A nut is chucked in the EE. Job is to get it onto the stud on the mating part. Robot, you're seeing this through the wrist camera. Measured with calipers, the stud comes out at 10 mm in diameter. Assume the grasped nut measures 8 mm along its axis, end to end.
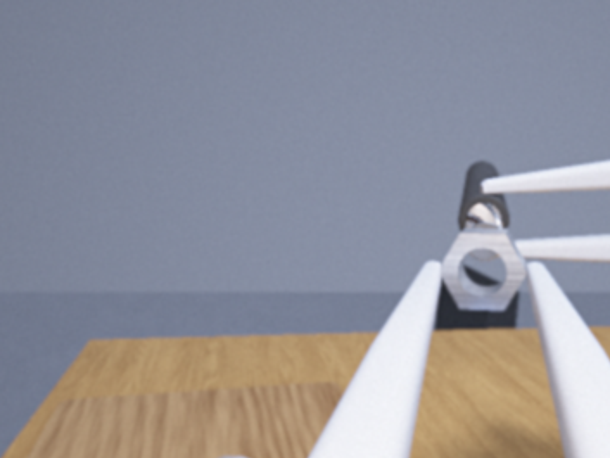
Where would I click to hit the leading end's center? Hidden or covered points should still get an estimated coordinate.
[486, 264]

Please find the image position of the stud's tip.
[484, 241]

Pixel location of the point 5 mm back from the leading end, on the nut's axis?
[483, 268]

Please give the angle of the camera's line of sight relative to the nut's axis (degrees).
12°

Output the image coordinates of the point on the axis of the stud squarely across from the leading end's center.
[485, 254]

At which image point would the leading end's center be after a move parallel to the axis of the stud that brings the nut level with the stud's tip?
[485, 250]

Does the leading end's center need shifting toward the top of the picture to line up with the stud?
Yes

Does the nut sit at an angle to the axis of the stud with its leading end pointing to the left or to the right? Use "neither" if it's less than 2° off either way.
Right
